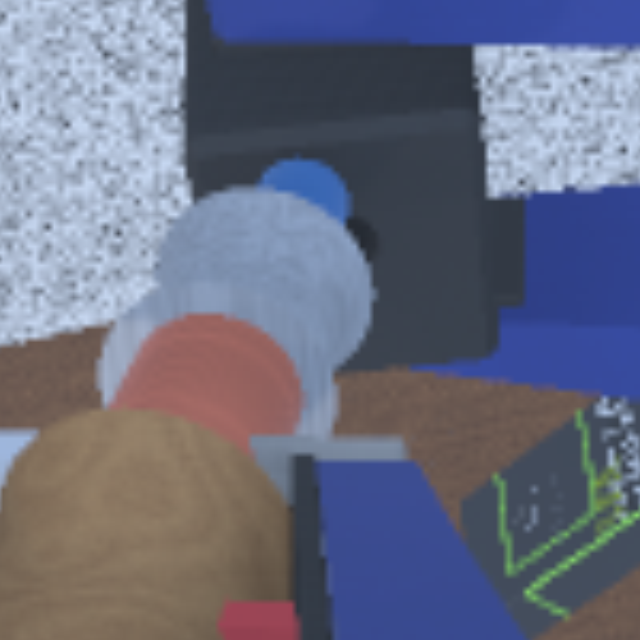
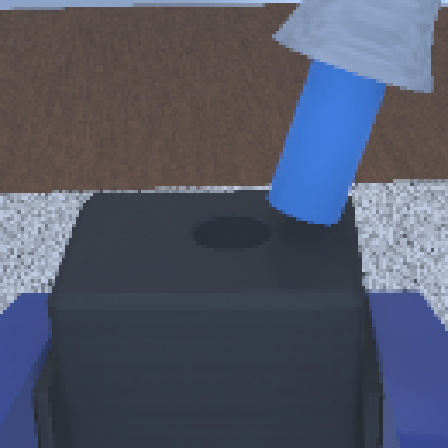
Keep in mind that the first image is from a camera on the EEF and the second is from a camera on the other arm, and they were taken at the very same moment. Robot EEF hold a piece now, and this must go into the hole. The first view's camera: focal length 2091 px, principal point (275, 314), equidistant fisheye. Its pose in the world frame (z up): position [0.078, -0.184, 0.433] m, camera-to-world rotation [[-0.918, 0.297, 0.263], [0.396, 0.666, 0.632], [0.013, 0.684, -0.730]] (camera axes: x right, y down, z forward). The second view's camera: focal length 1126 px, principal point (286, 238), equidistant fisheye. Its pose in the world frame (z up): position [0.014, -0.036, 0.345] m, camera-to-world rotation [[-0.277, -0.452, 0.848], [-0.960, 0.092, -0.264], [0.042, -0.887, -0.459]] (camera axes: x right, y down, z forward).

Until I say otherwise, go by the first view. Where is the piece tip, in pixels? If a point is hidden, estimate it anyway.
(303, 199)
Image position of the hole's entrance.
(330, 247)
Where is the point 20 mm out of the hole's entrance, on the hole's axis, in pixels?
(338, 409)
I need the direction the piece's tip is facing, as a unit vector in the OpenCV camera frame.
[0.20, -0.47, 0.86]
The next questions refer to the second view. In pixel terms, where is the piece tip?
(302, 210)
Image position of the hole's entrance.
(231, 230)
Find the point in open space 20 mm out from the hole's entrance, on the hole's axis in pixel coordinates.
(226, 59)
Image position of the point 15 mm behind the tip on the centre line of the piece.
(345, 84)
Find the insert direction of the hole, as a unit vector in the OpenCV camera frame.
[0.01, 0.89, 0.46]
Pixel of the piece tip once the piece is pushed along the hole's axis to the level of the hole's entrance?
(302, 223)
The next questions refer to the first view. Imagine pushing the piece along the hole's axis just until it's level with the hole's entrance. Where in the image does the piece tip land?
(303, 187)
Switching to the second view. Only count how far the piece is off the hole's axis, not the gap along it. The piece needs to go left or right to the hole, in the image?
Left
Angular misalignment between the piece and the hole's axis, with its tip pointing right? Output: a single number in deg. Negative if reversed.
-18.9
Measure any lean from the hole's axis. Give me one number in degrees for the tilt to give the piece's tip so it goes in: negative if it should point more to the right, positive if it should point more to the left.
-18.9°
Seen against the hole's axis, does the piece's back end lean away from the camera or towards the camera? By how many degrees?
10.5 degrees away
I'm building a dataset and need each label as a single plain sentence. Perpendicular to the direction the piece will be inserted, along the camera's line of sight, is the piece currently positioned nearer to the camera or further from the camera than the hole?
It is positioned further from the camera.
